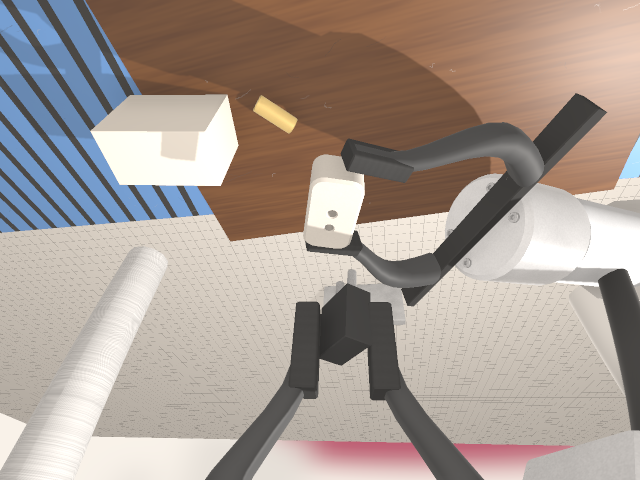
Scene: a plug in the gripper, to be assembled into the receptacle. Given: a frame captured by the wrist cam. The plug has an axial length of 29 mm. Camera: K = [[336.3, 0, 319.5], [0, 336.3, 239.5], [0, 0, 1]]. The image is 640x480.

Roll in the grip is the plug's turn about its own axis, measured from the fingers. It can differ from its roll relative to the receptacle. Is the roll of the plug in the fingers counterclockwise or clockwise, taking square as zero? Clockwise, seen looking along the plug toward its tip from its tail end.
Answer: clockwise

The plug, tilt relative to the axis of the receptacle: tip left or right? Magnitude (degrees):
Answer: right, 1°

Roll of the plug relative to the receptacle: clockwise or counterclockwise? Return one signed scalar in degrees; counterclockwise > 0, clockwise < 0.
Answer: -21

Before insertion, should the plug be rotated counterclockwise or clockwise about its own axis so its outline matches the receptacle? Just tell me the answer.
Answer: counterclockwise

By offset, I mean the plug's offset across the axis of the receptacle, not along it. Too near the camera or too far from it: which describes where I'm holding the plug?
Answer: Too far from it.

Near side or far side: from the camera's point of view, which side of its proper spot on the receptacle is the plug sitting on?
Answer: Far side

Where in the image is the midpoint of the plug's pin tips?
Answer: (346, 278)

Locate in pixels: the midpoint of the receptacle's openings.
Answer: (330, 221)

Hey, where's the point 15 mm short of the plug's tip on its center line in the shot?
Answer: (344, 313)

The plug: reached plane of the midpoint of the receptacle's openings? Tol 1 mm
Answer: no

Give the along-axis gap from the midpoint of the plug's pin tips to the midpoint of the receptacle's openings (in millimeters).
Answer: 25.7 mm

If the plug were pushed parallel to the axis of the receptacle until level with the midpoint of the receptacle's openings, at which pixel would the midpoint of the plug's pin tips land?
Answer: (346, 227)

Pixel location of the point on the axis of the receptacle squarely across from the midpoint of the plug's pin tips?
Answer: (327, 271)

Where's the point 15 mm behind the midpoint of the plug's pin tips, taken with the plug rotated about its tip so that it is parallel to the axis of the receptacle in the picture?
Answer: (345, 314)
